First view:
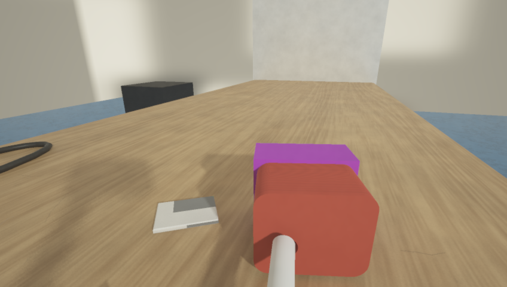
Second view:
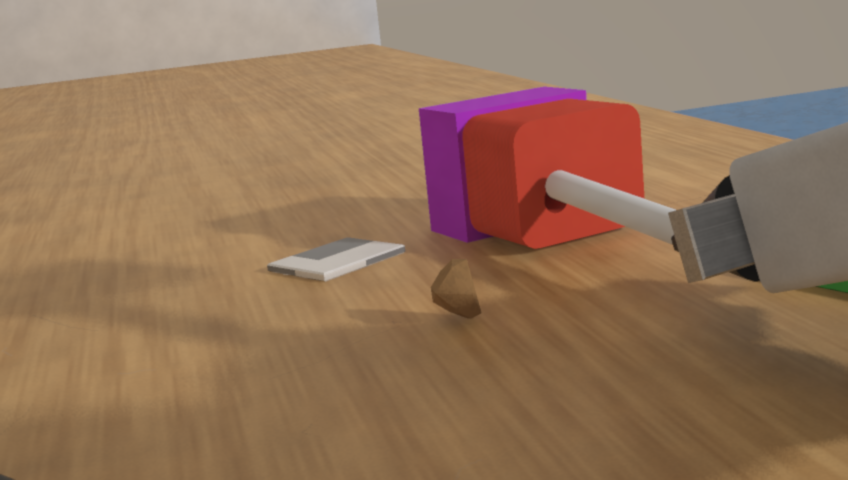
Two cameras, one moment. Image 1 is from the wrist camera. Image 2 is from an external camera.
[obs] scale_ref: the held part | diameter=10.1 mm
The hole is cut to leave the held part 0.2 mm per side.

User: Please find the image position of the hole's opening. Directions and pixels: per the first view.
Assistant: (287, 247)
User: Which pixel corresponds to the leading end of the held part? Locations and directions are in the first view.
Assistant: (283, 244)
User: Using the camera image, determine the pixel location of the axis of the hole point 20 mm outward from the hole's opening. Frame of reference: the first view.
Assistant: (290, 283)
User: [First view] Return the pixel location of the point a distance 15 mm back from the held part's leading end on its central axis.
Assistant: (281, 272)
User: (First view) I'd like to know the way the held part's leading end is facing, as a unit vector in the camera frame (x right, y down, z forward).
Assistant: [0.15, -0.37, 0.92]
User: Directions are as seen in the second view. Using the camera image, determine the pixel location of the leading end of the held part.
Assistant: (558, 184)
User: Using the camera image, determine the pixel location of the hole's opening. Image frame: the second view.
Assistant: (556, 198)
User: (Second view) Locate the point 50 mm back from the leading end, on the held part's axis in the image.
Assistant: (639, 214)
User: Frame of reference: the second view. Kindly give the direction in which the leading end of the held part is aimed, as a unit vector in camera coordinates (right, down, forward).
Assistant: [-0.40, -0.23, 0.89]
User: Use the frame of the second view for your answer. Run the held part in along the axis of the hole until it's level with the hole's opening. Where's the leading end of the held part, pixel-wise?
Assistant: (550, 182)
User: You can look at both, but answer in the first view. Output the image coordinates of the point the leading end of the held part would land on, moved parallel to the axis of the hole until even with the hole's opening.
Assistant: (283, 236)
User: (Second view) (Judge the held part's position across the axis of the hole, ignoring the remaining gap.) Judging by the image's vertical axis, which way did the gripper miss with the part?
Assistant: Up
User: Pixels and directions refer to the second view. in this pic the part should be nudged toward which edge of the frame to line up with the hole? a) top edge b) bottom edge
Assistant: b
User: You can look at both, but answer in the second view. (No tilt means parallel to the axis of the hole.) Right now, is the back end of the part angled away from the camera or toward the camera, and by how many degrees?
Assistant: Toward the camera, 4.4 degrees
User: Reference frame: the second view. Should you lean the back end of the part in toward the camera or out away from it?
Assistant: away
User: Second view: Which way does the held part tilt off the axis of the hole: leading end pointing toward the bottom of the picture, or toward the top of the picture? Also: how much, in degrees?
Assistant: up, 4.5 degrees
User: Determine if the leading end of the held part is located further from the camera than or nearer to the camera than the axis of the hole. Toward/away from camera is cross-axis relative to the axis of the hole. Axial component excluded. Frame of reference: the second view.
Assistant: nearer
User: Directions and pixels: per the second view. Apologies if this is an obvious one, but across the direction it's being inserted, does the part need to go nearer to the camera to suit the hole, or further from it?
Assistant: further
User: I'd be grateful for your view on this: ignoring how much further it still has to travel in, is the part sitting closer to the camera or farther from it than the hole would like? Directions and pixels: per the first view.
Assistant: closer
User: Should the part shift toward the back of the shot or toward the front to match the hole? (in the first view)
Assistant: Toward the back
